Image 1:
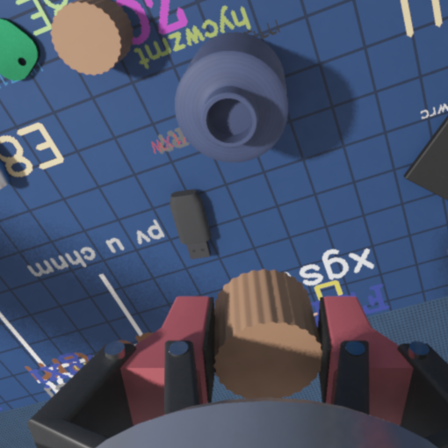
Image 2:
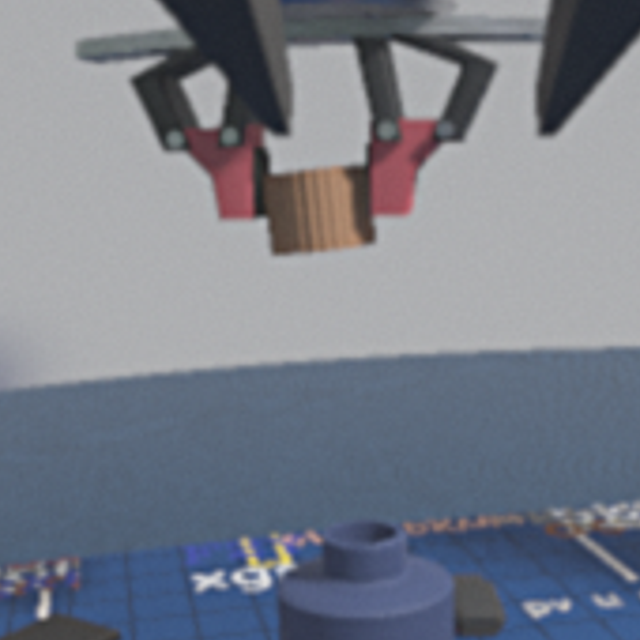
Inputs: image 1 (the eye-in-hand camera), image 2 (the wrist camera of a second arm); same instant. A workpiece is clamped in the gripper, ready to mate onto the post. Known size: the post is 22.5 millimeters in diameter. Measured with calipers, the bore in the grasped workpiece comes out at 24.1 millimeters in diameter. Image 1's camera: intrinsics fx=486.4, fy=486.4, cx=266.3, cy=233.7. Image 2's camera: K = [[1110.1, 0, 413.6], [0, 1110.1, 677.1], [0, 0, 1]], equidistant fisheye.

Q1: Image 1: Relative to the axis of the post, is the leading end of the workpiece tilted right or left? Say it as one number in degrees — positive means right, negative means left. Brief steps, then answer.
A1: Leading end at x=262, y=308
20 mm back along its center line: x=268, y=356
If it were straight, that would be at x=261, y=356
The difference has a component of 6.4 px right
At about 3.65 px/mm, that's 6.4 / 3.65 = 1.8 mm
Its rear end leans asin(1.8 / 20) = 5° that way, so its leading end points left
=> -5
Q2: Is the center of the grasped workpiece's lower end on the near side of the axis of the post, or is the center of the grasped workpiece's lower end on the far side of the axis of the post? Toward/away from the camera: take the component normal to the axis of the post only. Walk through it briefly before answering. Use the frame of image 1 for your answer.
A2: Image 1: leading end at x=262, y=308, post at x=229, y=121
Image 2: leading end at x=324, y=248, post at x=363, y=532
Let g be the gap along the axis, d the offset away from image 1's camera, and s the offset to the right in image 1
s ≈ 16.9 mm
In image 1 it looks 52.9 mm out along the axis: 0.33 g + 0.94 d - 0.12 s = 52.9
In image 2 it looks 80.1 mm out along the axis: 0.95 g + 0.31 d + 0.07 s = 80.1
Solving: g = 72.3 mm, d = 33.1 mm
=> far side
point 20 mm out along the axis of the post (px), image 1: x=225, y=139
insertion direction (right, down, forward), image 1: [0.00, -0.53, 0.85]
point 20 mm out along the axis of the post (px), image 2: x=361, y=459
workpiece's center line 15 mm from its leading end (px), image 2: x=318, y=196
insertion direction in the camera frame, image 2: [0.01, 0.90, 0.44]
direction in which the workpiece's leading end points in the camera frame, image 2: [0.09, 0.90, 0.43]
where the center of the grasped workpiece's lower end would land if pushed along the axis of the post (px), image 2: x=331, y=494
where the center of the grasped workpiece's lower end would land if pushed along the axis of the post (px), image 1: x=263, y=198
